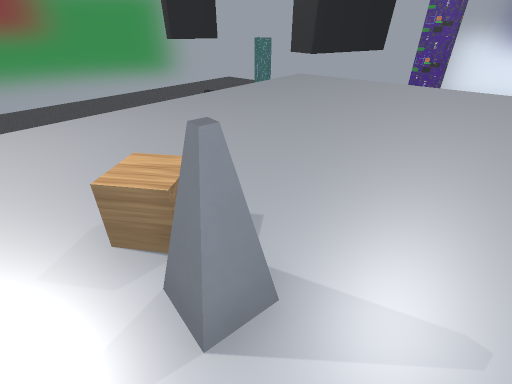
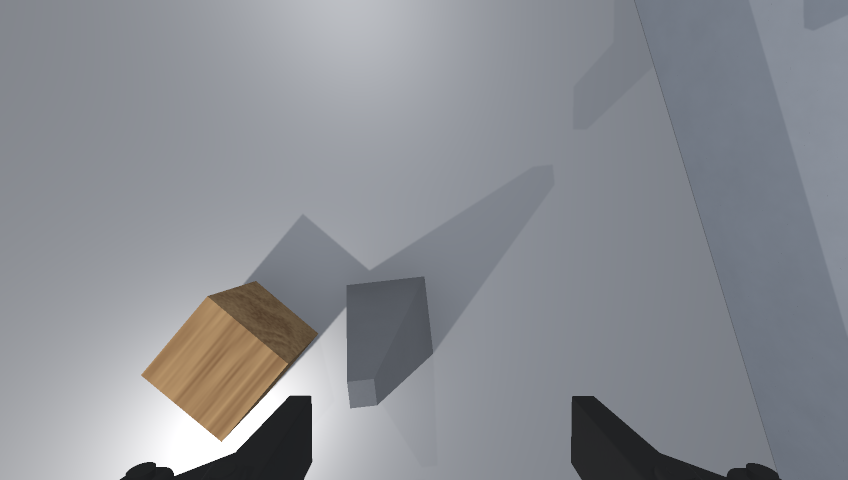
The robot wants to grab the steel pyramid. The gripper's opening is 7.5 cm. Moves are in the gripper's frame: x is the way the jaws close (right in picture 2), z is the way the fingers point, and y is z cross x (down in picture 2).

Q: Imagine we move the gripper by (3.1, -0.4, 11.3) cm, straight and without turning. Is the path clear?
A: No

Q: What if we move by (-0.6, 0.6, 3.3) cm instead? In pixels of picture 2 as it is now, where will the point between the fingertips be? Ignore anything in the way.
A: (422, 397)

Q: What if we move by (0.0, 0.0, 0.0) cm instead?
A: (441, 429)
